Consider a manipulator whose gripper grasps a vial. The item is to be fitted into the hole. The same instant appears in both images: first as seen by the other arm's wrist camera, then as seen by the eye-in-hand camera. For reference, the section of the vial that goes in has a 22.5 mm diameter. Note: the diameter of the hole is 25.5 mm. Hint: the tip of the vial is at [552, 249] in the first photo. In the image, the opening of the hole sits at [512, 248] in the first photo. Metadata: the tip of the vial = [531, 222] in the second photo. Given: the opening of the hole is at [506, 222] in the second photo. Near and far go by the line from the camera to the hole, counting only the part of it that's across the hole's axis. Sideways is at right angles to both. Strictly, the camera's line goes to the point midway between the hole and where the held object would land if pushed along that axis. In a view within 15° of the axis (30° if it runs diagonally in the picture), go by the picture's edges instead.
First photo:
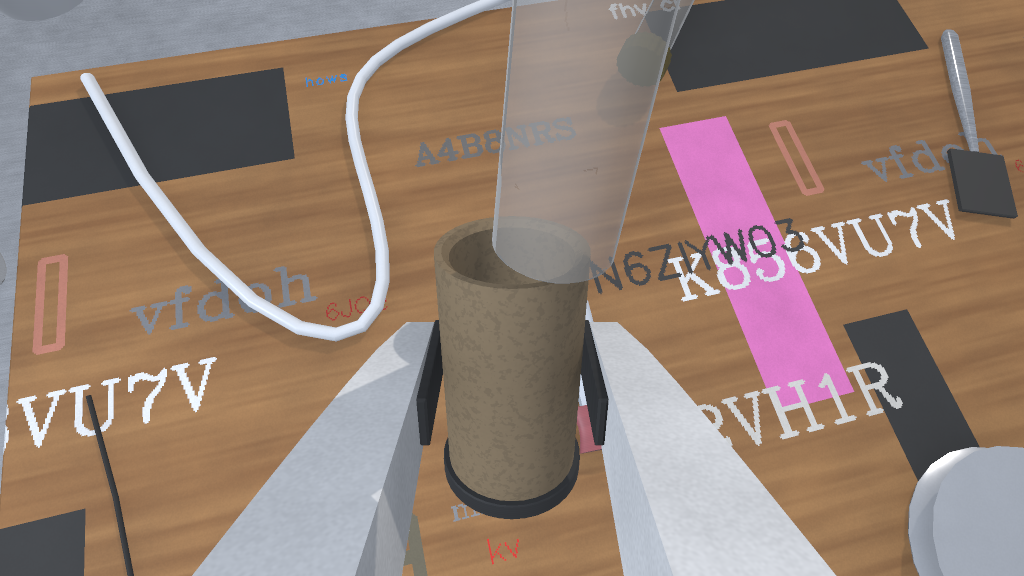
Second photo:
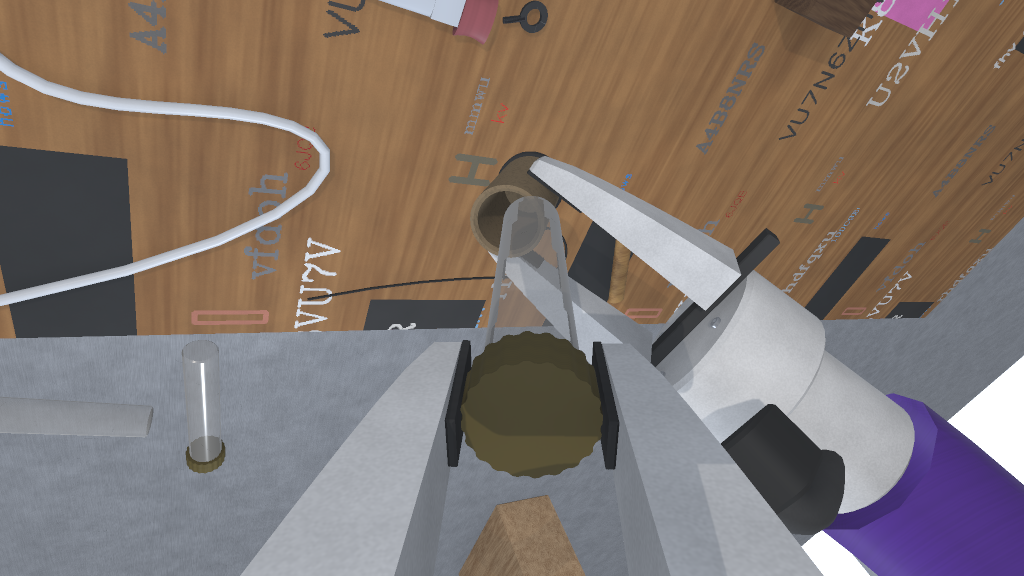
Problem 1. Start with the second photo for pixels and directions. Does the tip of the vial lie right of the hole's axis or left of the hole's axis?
right
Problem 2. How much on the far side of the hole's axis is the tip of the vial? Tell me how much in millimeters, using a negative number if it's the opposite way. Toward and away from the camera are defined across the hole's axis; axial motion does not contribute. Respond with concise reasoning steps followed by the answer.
The second photo: leading end at [531, 222], hole at [506, 222]
The first photo: leading end at [552, 249], hole at [512, 248]
Let g be the gap along the axis, d the offset away from the second photo's camera, and s the offset to the right in the second photo
s ≈ 8.6 mm
In the second photo it looks -5.2 mm out along the axis: 0.37 g + 0.93 d - 0.05 s = -5.2
In the first photo it looks -0.1 mm out along the axis: 0.89 g - 0.04 d - 0.46 s = -0.1
Solving: g = 4.0 mm, d = -6.7 mm
Final answer: -6.7
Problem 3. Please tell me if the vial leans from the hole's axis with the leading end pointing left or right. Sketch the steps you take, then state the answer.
Leading end at [531, 222]
50 mm back along its center line: [531, 271]
If it were straight, that would be at [506, 271]
The difference has a component of 22.1 px right
At about 3.14 px/mm, that's 22.1 / 3.14 = 7.0 mm
Its rear end leans asin(7.0 / 50) = 8° that way, so its leading end points left
Final answer: left
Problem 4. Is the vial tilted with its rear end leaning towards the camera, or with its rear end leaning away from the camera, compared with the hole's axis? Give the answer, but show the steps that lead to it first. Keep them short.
Leading end at [531, 222]
50 mm back along its center line: [531, 271]
If it were straight, that would be at [506, 271]
The difference has a component of 11.4 px towards the camera
At about 2.85 px/mm, that's 11.4 / 2.85 = 4.0 mm
Its rear end leans asin(4.0 / 50) = 5° that way, so its leading end points away from the camera
Final answer: towards
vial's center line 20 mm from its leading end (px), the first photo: [569, 148]
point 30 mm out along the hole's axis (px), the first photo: [512, 93]
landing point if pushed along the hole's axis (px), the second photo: [533, 219]
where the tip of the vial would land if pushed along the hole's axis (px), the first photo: [551, 267]
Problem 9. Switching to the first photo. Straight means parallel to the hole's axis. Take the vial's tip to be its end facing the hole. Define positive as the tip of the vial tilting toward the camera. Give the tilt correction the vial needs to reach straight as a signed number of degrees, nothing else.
7
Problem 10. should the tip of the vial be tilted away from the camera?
no
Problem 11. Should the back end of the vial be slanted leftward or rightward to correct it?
It should be slanted leftward.
